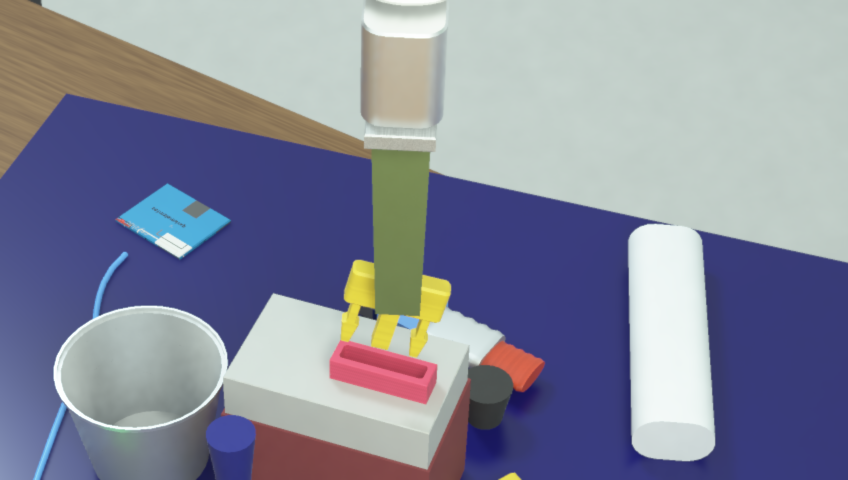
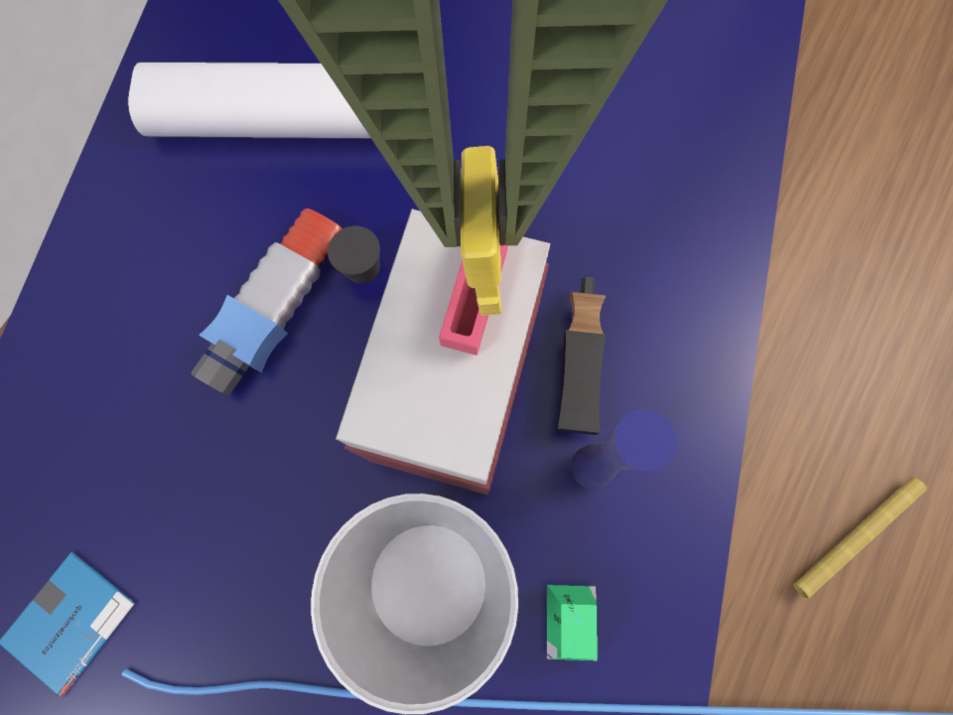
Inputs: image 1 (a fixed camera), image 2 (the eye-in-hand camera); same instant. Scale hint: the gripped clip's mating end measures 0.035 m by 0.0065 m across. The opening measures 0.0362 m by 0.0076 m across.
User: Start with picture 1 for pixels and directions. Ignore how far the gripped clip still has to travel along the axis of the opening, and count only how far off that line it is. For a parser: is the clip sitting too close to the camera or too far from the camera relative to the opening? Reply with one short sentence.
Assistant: It is too close to the camera.

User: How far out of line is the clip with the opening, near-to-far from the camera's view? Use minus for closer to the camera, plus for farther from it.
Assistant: -5.3 mm

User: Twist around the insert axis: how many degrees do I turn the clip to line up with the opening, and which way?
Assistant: 17°, clockwise

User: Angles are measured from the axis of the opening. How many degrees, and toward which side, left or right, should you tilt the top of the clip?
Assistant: 14 degrees, left

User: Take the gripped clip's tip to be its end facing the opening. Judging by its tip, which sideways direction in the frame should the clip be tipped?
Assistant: Right

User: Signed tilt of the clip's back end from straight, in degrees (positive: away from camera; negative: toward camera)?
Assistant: +5°

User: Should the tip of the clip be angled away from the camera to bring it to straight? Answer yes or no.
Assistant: yes

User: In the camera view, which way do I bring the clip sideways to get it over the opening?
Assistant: To the right

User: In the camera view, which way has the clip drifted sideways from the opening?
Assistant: To the left

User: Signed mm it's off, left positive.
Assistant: 1.8 mm
